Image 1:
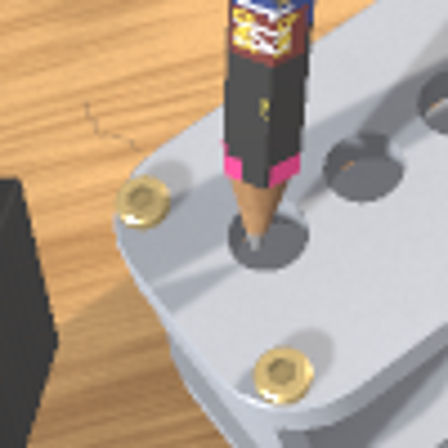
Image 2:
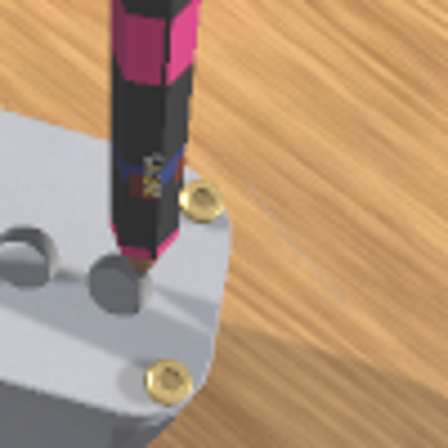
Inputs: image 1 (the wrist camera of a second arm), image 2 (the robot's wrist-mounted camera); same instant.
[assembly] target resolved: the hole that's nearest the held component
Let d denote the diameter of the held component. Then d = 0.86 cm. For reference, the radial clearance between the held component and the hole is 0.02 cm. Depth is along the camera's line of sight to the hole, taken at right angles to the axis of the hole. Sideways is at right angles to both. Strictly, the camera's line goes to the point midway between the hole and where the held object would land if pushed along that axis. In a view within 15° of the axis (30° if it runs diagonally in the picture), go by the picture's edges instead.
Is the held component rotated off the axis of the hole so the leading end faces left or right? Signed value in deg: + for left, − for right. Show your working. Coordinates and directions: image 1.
Leading end at (255, 247)
30 mm back along its center line: (267, 47)
If it were straight, that would be at (204, 95)
The difference has a component of 75.1 px right
At about 10.83 px/mm, that's 75.1 / 10.83 = 6.9 mm
Its tail end leans asin(6.9 / 30) = 13° that way, so its leading end points left
Answer: 13

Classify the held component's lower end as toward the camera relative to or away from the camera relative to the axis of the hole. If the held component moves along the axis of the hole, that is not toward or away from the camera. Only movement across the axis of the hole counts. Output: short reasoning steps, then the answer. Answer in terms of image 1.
Image 1: leading end at (255, 247), hole at (268, 234)
Image 2: leading end at (141, 275), hole at (120, 284)
Let g be the gap along the axis, d the offset away from image 1's camera, and s the offset to the right in image 1
s ≈ -1.7 mm
In image 1 it looks -0.9 mm out along the axis: 0.49 g + 0.87 d + 0.01 s = -0.9
In image 2 it looks 2.6 mm out along the axis: 0.45 g - 0.89 d - 0.06 s = 2.6
Solving: g = 1.7 mm, d = -2.0 mm
Answer: toward

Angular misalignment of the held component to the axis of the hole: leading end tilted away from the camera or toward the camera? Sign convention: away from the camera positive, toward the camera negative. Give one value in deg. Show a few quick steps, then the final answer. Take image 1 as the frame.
Leading end at (255, 247)
30 mm back along its center line: (267, 47)
If it were straight, that would be at (204, 95)
The difference has a component of 32.7 px away from the camera
At about 8.84 px/mm, that's 32.7 / 8.84 = 3.7 mm
Its tail end leans asin(3.7 / 30) = 7° that way, so its leading end points toward the camera
Answer: -7

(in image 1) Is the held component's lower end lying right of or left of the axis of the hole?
left
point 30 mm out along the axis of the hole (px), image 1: (220, 82)
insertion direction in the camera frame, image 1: [0.00, 0.43, 0.90]
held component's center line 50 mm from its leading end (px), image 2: (150, 91)
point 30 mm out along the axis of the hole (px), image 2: (190, 191)
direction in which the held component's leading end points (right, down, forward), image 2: [0.01, 0.41, 0.91]
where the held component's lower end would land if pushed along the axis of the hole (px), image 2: (138, 280)
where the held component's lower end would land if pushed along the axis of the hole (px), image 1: (258, 254)

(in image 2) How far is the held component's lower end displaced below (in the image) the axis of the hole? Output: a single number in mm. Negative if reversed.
-0.8
